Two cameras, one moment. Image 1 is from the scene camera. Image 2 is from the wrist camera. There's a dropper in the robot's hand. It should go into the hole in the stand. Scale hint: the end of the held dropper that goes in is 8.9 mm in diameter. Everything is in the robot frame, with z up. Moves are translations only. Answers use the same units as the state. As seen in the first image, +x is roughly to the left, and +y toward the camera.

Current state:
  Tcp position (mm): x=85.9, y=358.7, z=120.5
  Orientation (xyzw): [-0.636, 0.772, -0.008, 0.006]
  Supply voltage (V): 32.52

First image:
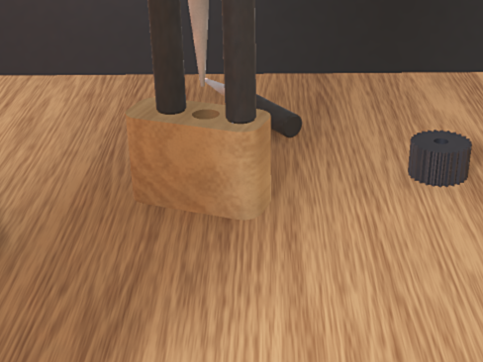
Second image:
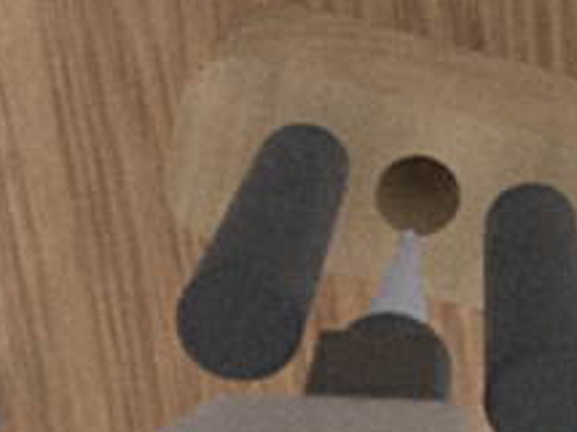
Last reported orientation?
[-0.636, 0.772, -0.008, 0.006]
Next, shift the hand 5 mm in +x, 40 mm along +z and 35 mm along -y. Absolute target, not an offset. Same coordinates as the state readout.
x=90.9, y=323.7, z=160.5
